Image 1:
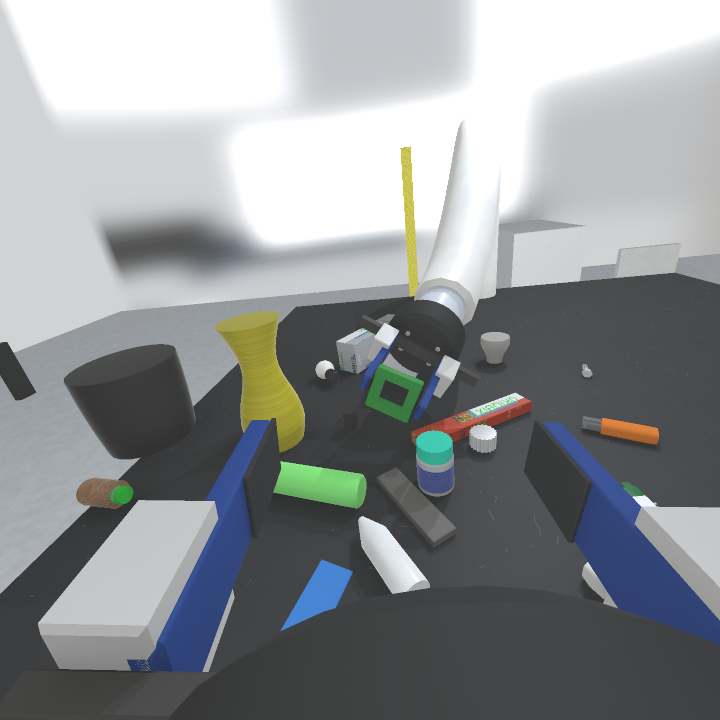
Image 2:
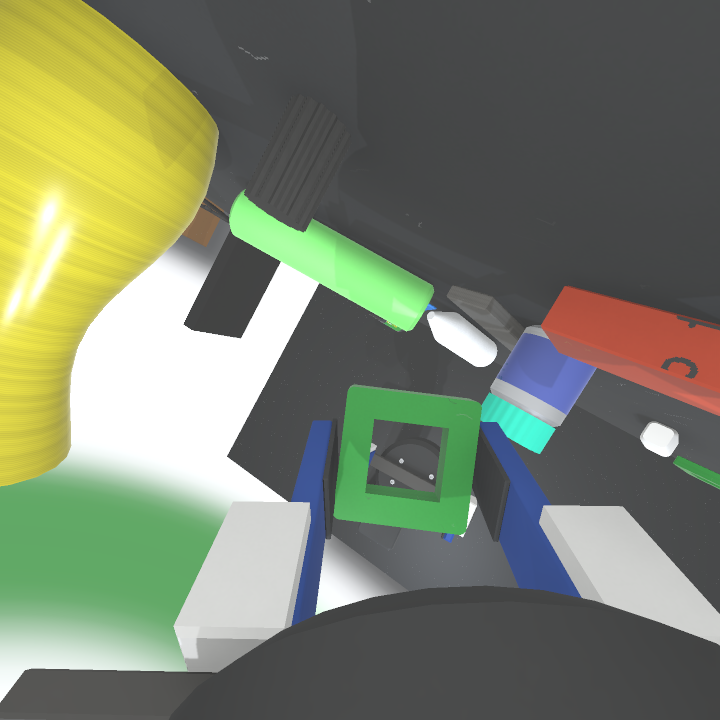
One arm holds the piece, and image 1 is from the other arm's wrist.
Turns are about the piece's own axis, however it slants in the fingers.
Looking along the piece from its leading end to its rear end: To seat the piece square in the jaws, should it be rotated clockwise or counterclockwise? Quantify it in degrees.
clockwise, 6.6°
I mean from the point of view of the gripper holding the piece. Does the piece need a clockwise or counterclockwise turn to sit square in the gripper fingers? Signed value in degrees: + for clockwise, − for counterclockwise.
-6.6
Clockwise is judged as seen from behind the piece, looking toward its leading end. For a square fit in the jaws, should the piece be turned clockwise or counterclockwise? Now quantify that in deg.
counterclockwise, 6.6°
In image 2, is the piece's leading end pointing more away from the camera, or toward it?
away
